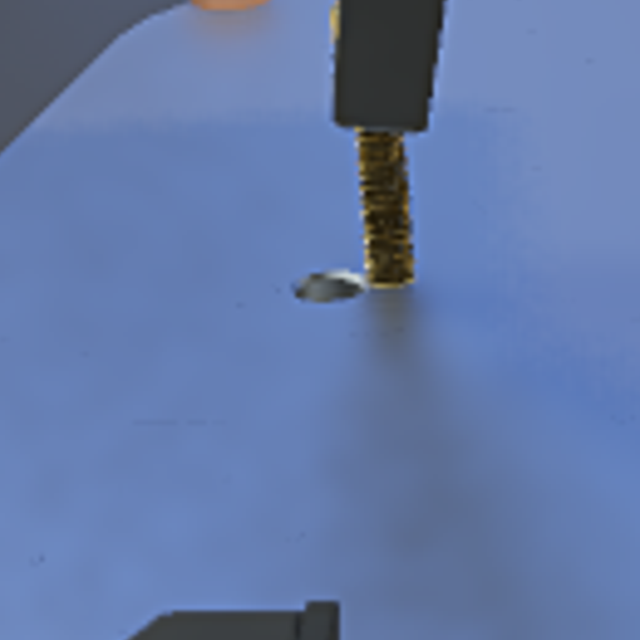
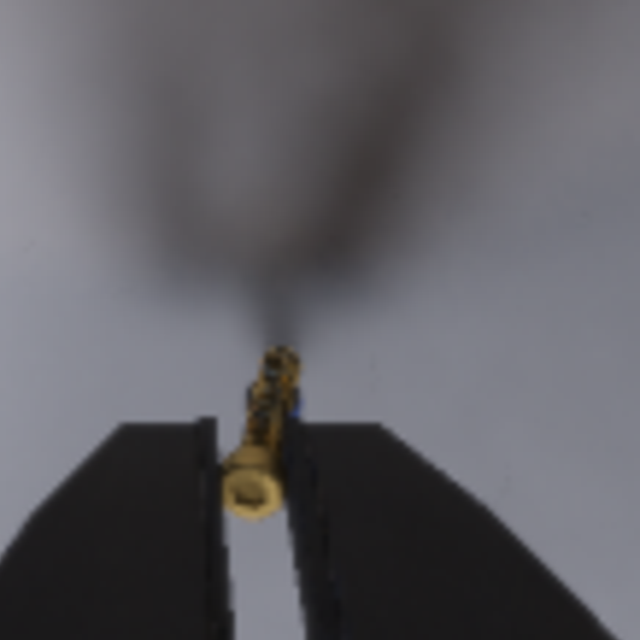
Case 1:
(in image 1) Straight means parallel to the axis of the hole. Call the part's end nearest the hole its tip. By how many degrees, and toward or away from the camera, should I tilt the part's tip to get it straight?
7 degrees, away from the camera.
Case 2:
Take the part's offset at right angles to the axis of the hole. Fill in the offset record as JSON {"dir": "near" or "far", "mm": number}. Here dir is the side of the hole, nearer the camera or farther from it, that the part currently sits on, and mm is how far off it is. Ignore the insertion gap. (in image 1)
{"dir": "near", "mm": 0.7}
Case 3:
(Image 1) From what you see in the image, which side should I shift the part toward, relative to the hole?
The left
